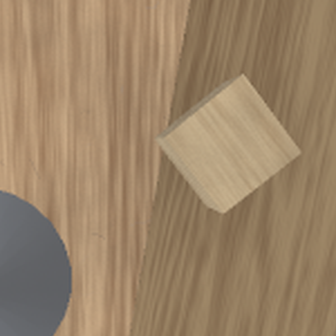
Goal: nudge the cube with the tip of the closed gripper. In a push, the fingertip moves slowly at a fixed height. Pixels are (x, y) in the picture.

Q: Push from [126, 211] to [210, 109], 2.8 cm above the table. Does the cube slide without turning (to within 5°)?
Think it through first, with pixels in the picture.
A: In the picture, it goes mostly up.
The center of mass is at [223, 145]. Projected to the push's height, it's at [228, 145].
The push's line passes left of the center of mass.
Pushing up, left of the center of mass, turns it clockwise.
Answer: No.
